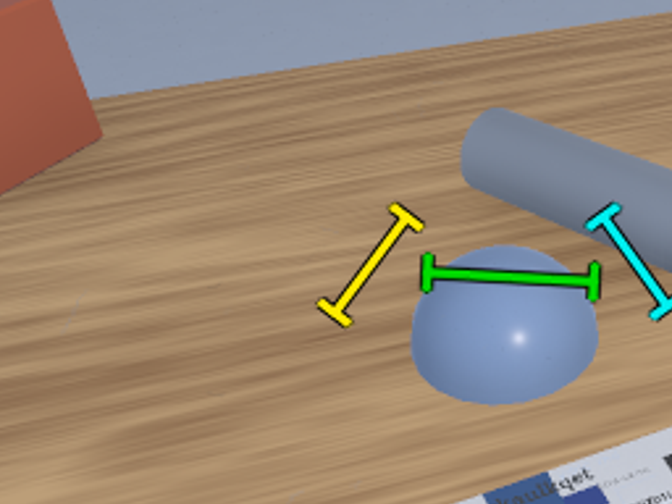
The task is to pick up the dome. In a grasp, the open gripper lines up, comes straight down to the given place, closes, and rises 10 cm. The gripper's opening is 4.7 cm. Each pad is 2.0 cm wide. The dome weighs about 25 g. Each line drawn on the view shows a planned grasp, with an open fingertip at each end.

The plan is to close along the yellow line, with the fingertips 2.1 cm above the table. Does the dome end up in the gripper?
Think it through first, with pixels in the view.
Open fingertips: (334, 312) and (406, 217)
Way in: clear.
Between the pads: nothing. They close 1.1 cm to the side of it.
Answer: No
